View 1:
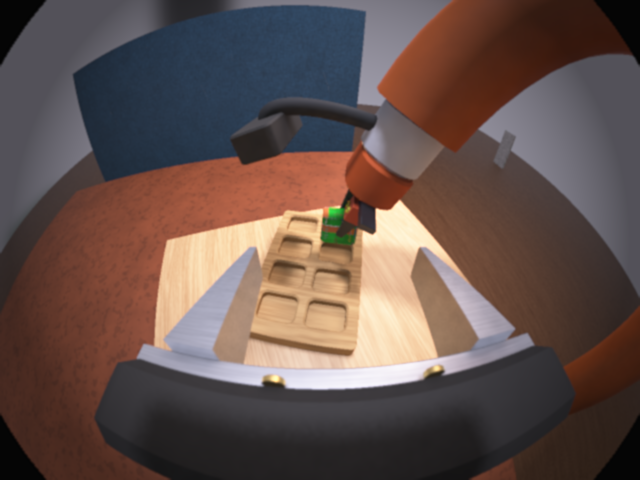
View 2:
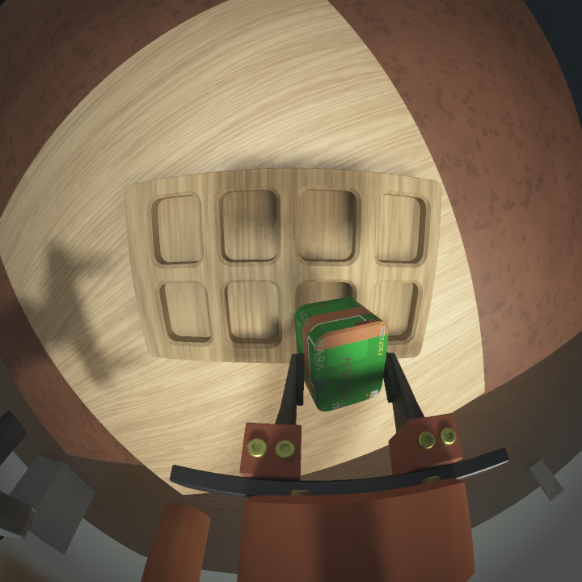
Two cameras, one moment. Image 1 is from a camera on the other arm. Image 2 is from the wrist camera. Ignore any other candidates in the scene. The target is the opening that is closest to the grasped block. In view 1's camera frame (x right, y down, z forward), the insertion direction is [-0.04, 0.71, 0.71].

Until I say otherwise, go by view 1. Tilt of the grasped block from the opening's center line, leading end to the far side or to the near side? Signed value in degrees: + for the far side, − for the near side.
-14

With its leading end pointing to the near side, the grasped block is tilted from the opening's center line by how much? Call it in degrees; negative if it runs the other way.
14

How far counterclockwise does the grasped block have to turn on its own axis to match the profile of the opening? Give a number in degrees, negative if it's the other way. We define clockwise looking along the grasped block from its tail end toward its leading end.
-5

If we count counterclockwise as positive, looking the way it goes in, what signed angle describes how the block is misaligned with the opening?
5°

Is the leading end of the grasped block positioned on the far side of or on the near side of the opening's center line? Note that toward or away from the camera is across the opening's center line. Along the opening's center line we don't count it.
Near side

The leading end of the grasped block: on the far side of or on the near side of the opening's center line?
Near side

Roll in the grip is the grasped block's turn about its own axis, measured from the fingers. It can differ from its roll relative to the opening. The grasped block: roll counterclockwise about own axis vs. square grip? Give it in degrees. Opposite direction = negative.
4

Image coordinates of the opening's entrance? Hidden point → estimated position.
(335, 251)

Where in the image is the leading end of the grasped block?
(337, 236)

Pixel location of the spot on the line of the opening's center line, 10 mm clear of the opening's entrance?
(336, 245)

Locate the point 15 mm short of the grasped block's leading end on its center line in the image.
(339, 224)

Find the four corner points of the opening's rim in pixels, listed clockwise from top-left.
(321, 240), (352, 244), (351, 263), (318, 258)

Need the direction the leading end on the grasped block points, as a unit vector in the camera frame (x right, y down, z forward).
[-0.09, 0.85, 0.52]

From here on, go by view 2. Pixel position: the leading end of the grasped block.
(326, 337)

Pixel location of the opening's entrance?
(325, 315)

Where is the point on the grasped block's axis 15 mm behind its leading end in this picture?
(339, 353)

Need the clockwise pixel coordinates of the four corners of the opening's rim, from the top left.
(298, 283), (354, 283), (349, 344), (298, 345)

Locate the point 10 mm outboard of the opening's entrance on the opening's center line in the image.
(327, 323)

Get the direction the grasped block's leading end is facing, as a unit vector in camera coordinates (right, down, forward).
[-0.25, -0.32, 0.91]

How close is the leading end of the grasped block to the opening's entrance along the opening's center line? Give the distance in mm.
27.0 mm

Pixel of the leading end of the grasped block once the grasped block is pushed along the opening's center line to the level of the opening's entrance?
(320, 315)

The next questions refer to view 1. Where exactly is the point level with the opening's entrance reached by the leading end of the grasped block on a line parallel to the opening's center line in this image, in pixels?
(335, 253)

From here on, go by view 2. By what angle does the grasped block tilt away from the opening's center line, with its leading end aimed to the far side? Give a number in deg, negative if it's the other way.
-5

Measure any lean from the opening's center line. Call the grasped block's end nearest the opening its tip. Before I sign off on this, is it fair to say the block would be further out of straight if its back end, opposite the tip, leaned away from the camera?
Yes

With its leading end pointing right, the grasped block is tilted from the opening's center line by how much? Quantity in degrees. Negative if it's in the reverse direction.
-13

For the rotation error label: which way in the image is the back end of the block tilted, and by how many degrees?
Right, 13°
